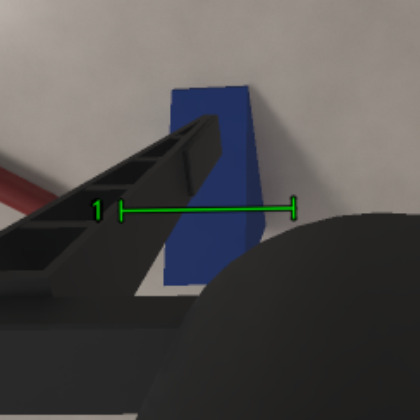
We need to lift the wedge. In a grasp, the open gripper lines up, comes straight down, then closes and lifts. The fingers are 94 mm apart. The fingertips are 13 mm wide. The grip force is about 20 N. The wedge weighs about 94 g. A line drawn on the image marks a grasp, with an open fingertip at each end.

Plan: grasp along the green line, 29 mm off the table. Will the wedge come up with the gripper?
Yes.
